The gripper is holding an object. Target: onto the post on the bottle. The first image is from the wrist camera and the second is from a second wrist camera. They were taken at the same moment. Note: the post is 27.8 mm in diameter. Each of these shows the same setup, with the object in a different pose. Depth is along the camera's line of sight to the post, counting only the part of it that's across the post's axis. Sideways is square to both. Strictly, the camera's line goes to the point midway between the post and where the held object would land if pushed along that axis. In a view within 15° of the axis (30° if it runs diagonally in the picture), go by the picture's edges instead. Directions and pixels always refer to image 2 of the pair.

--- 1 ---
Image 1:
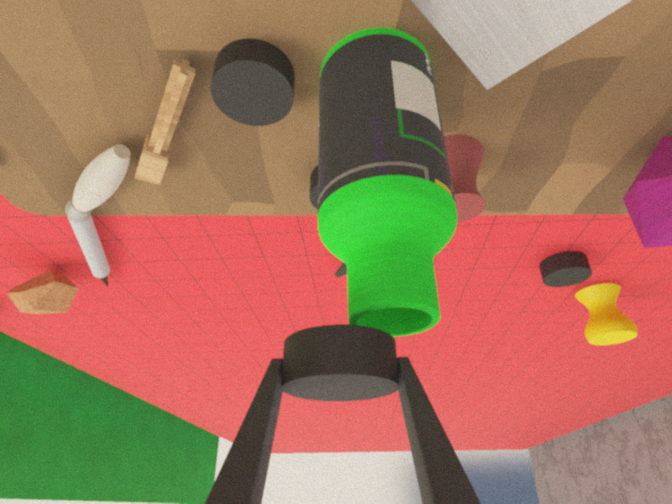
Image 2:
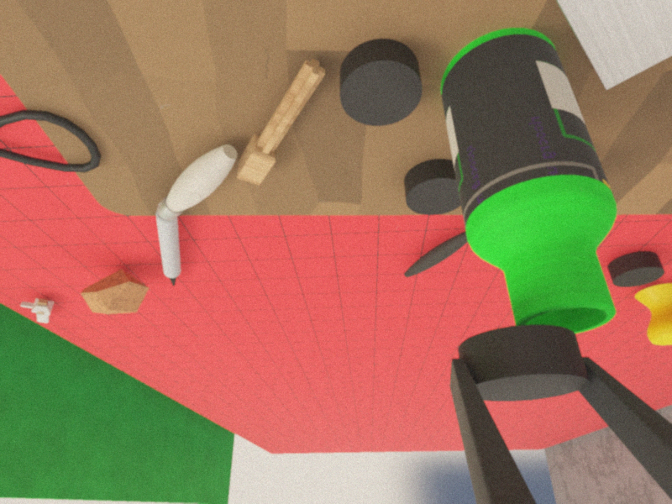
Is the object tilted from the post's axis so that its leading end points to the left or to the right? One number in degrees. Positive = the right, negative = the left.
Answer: 0
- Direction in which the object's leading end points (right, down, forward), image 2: [-0.01, -0.87, 0.50]

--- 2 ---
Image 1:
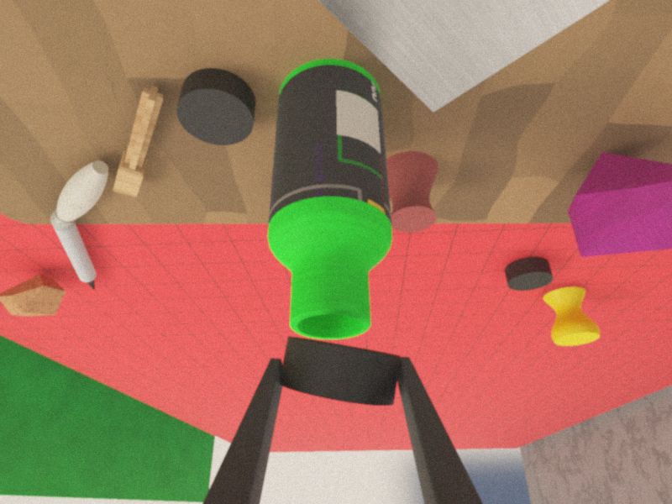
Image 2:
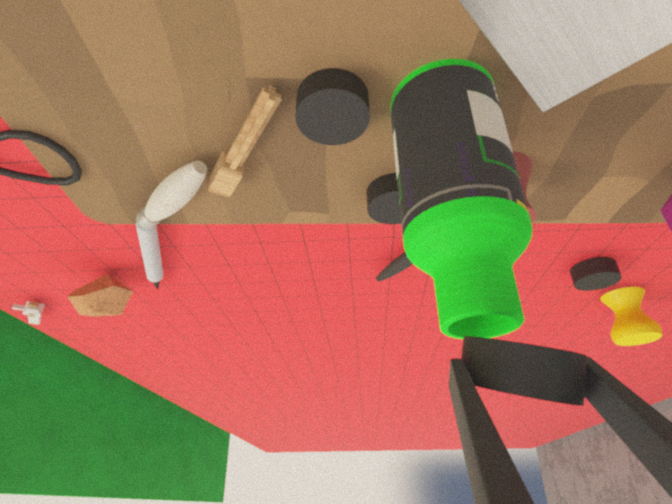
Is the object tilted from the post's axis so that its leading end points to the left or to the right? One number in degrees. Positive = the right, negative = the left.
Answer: 16
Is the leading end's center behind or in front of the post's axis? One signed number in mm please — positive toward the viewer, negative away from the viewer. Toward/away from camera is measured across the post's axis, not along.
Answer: 16.5
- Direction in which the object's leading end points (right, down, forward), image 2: [0.17, -0.97, 0.18]

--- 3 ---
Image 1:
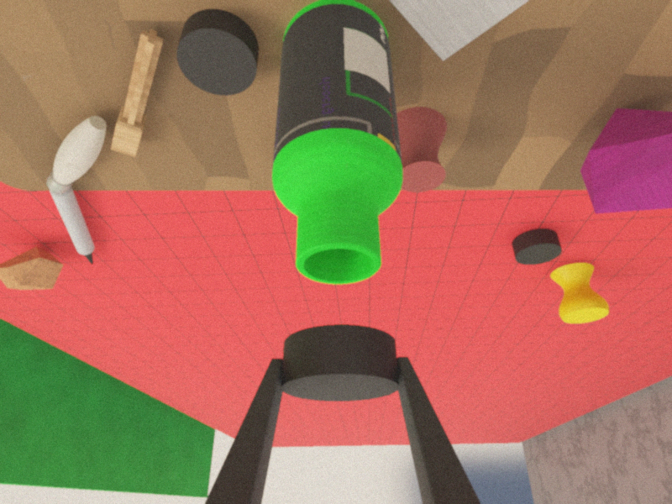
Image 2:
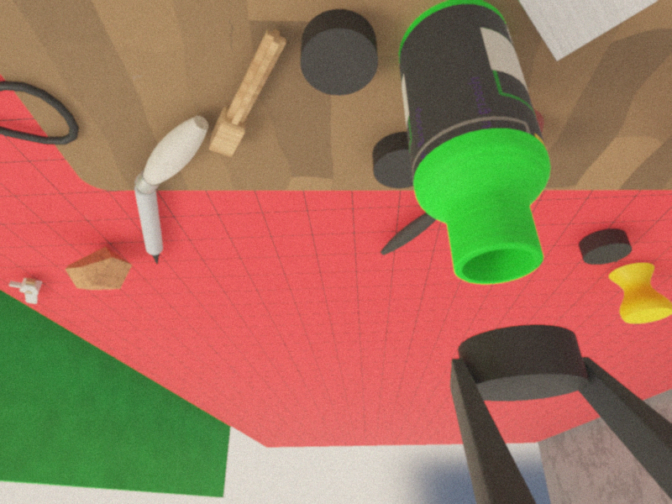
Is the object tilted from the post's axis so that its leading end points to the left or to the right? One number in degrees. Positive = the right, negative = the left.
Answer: 0
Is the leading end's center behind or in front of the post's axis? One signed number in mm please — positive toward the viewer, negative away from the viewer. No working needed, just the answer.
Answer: 0.0
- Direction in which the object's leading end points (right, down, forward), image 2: [-0.01, -0.87, 0.50]
